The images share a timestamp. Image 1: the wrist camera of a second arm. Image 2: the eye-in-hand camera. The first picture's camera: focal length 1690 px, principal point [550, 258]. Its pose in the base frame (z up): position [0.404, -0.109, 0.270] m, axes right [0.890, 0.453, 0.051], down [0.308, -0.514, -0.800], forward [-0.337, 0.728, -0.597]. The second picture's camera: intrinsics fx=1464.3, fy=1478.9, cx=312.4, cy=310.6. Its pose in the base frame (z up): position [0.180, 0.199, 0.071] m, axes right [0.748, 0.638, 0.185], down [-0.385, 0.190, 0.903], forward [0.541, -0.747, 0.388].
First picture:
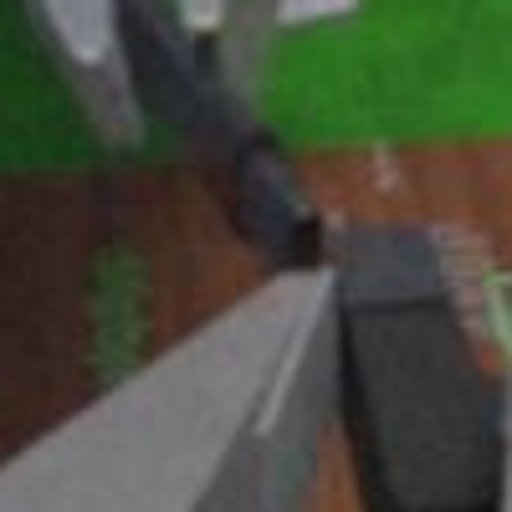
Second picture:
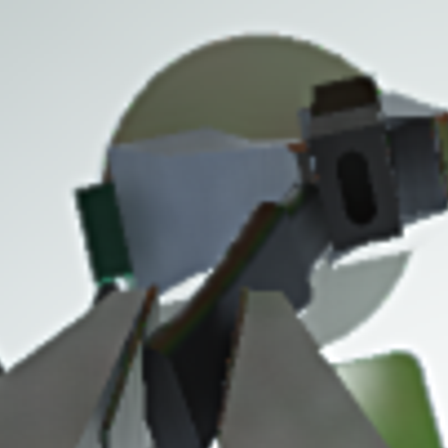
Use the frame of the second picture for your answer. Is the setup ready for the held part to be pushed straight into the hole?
Not yet. Tilt the held part's rear end 15.6° right and 8.2° toward the top of the picture, pivoting on its tip. Roll it 4.0° clockwise, as seen from its rear end. Move the held part 6.8 mm right and 1.7 mm toward the top of the picture. Then guide it straight in.
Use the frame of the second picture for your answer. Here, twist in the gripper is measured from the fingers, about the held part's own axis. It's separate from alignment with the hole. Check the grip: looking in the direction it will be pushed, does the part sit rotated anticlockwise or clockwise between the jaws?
It sits rotated anticlockwise between the jaws.
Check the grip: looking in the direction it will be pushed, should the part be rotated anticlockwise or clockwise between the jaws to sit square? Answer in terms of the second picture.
It should be rotated clockwise between the jaws.
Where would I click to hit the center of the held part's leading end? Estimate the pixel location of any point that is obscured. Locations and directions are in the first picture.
[305, 252]
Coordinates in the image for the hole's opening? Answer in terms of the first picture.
[375, 294]
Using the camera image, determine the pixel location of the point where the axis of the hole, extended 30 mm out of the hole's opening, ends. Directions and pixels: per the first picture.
[341, 172]
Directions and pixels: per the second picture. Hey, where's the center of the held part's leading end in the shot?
[312, 215]
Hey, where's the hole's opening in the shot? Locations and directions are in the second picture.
[356, 188]
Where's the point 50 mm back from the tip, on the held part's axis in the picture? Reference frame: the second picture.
[197, 369]
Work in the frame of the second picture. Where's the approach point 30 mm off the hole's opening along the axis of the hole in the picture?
[358, 240]
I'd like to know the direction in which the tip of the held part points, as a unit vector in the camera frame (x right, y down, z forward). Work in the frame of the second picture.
[0.29, -0.44, 0.85]
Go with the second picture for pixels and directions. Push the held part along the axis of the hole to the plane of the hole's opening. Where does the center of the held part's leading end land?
[313, 198]
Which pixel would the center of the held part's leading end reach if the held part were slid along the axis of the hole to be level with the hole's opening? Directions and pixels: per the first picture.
[316, 297]
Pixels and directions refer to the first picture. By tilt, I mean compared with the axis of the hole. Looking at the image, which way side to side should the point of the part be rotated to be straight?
Left
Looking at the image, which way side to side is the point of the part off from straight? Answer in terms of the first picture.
Right
